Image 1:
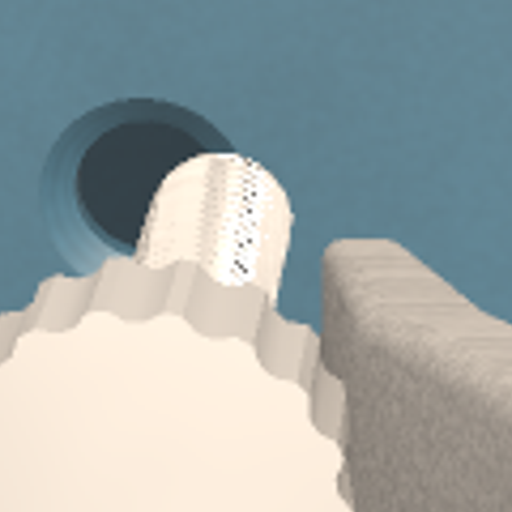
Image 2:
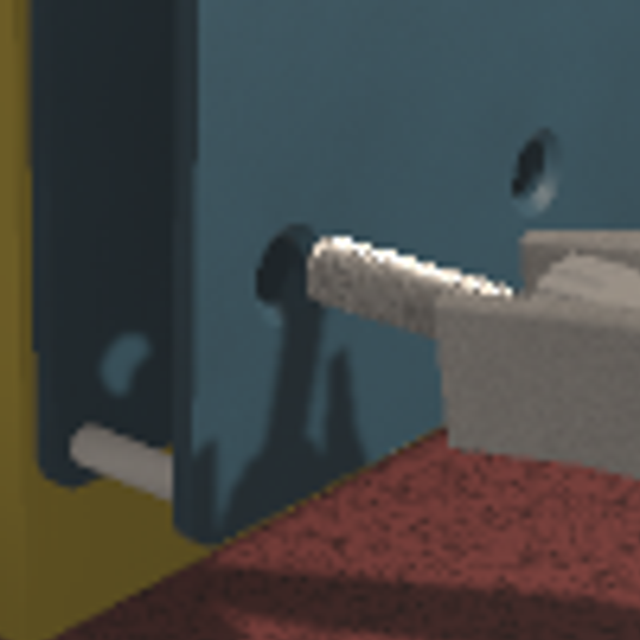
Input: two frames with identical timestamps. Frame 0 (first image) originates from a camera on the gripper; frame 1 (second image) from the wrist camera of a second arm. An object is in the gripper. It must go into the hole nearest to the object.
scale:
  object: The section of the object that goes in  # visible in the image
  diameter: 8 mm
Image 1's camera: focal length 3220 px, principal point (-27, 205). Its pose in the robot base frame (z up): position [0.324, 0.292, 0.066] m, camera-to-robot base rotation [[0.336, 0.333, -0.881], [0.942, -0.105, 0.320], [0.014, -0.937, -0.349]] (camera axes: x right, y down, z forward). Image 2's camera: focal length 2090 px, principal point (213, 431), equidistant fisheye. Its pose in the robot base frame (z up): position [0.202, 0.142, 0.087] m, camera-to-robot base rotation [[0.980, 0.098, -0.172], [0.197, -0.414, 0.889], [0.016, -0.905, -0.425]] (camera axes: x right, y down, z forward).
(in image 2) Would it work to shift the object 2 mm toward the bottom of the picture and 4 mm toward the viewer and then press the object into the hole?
Yes. It's already straight, so go ahead.
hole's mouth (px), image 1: (144, 199)
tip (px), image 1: (221, 217)
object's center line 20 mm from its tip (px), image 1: (181, 356)
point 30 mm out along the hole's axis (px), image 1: (67, 414)
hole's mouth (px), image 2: (288, 274)
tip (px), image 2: (325, 268)
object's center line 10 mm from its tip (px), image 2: (396, 290)
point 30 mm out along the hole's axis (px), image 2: (511, 345)
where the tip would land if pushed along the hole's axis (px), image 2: (313, 264)
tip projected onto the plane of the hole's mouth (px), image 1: (224, 206)
